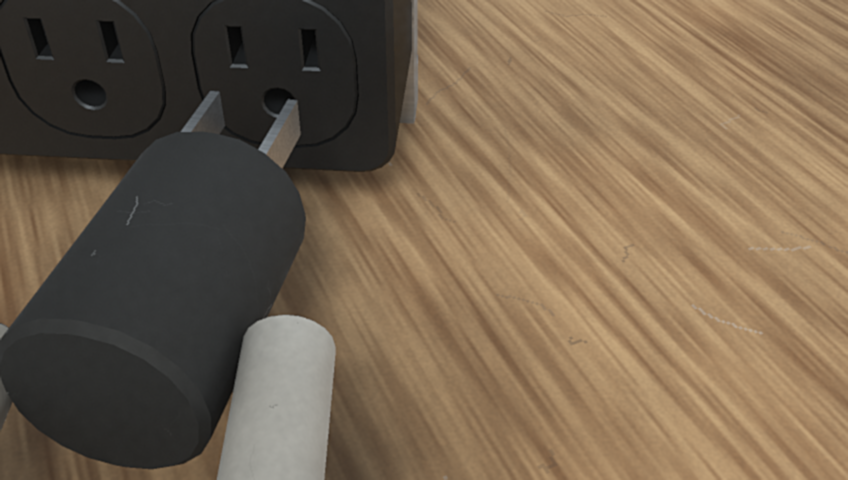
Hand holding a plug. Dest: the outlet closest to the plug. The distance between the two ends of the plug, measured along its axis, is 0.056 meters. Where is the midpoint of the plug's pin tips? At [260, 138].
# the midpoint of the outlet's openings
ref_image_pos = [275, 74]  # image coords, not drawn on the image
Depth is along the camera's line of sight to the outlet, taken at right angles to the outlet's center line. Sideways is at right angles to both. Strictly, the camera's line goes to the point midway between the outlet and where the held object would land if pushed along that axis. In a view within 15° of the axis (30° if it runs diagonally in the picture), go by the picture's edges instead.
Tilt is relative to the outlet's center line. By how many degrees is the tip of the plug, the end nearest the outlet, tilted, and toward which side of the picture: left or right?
7° to the right
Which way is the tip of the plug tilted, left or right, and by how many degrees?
Right, 7 degrees
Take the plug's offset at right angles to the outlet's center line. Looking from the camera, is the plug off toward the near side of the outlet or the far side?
Far side
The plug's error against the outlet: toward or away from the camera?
Away
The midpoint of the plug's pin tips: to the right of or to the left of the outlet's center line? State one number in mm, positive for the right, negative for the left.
1.2
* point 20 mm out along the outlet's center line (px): [250, 141]
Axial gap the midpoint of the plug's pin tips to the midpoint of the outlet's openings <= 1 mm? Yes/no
no
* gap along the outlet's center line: 16.6 mm
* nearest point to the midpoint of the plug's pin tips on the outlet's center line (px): [255, 129]
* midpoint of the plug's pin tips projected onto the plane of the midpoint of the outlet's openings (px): [280, 83]
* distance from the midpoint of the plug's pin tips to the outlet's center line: 1.9 mm
